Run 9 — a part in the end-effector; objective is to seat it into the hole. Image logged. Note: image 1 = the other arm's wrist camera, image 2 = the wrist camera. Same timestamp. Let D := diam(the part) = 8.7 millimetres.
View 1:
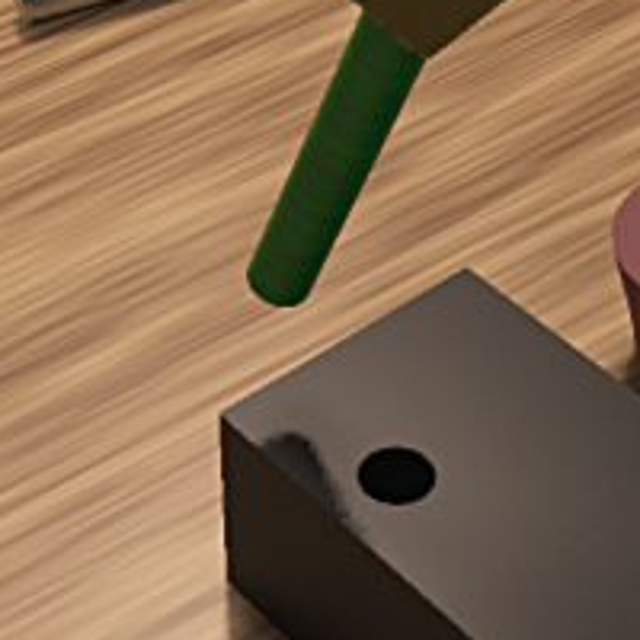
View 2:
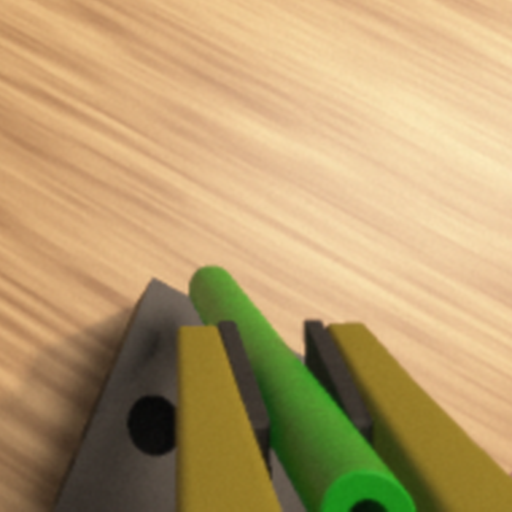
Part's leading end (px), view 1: (279, 279)
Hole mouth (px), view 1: (396, 475)
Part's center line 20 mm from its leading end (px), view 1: (326, 178)
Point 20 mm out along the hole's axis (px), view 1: (403, 363)
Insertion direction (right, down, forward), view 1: [0.05, 0.62, 0.78]
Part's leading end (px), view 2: (212, 290)
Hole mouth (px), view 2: (154, 425)
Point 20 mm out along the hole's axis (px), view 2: (167, 419)
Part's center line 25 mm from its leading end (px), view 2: (234, 323)
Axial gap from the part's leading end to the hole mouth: 18 mm
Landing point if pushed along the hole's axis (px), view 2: (197, 305)
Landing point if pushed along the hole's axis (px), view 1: (280, 381)
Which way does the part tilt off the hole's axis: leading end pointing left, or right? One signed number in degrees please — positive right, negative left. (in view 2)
2
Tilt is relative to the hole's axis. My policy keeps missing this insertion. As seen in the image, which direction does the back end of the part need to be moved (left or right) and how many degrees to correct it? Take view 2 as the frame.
Right, 2 degrees
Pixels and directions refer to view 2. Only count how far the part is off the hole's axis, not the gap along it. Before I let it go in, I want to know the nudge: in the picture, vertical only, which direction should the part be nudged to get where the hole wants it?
Down
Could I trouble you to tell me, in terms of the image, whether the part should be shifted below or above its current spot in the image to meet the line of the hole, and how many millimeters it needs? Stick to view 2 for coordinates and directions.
Below, 21 mm
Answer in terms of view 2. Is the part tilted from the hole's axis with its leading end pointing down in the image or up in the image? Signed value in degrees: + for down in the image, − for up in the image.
-20
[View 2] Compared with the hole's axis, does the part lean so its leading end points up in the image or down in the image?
Up
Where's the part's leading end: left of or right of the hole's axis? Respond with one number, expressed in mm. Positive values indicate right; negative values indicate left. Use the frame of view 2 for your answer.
10
